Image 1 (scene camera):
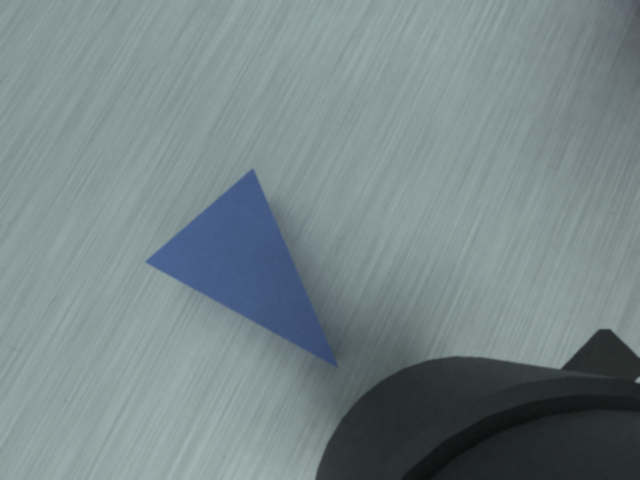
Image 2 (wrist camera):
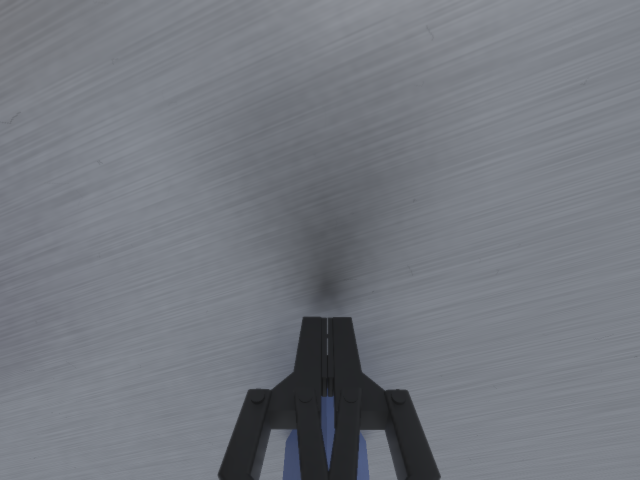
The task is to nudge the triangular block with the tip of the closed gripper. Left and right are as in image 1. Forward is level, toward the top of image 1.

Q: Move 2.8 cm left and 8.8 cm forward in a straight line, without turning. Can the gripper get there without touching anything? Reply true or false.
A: false
